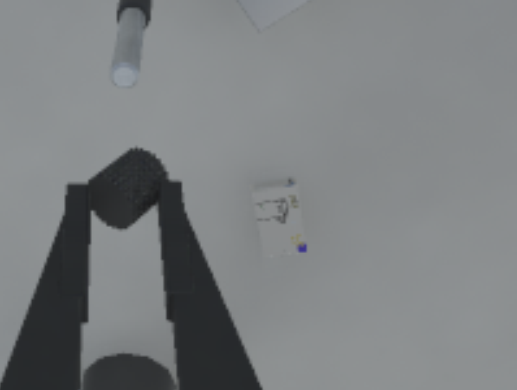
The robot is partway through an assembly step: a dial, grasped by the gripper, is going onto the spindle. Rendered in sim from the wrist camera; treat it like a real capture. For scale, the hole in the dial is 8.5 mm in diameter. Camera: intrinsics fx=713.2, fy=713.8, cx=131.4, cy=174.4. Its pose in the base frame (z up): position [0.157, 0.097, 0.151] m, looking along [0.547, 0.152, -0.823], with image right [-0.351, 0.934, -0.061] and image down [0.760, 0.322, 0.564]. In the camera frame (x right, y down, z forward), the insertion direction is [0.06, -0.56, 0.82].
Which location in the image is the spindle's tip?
(124, 77)

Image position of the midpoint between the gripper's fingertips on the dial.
(124, 195)

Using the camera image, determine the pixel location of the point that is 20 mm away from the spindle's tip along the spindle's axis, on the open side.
(118, 113)

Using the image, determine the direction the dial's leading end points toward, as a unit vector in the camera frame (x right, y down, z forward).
[0.60, -0.48, 0.64]

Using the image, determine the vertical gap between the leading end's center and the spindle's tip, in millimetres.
32

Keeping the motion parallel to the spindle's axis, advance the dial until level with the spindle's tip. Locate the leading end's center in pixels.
(151, 109)

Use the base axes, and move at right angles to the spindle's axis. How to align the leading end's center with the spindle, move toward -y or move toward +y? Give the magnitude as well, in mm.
11 mm -y

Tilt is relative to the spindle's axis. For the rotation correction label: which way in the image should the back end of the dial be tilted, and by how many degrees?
Right, 33°

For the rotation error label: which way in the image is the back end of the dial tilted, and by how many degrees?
Left, 33°

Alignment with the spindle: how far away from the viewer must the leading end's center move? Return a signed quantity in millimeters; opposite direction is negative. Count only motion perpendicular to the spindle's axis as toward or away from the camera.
-9

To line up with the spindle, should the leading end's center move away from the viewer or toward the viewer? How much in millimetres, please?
9 mm toward

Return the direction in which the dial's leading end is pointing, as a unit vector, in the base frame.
[-0.23, 0.51, -0.83]

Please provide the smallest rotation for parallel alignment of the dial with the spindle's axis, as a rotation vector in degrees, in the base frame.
[-31, -14, 0]

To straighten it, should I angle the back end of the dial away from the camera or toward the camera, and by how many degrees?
Toward the camera, 6 degrees

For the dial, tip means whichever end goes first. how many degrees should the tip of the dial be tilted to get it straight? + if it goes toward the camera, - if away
-6°
